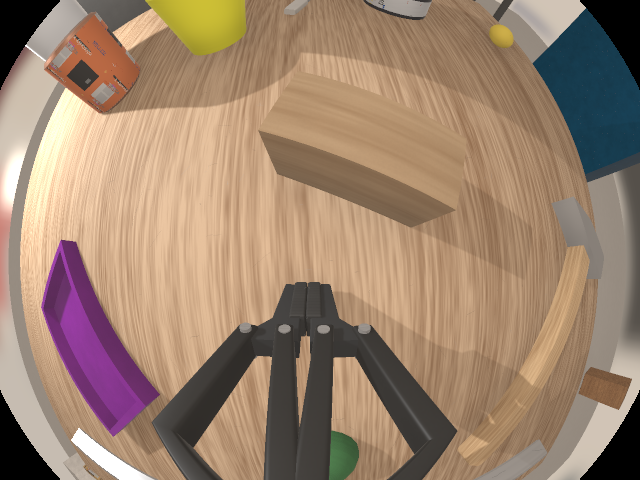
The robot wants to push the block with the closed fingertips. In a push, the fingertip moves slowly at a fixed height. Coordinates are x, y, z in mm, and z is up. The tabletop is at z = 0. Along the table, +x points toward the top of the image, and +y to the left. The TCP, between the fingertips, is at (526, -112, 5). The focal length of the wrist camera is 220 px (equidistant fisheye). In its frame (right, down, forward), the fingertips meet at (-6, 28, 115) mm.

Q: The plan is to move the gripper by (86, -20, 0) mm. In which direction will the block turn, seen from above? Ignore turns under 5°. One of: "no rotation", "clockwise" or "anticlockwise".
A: clockwise

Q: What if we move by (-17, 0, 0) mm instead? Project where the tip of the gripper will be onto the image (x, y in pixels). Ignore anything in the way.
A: (308, 323)
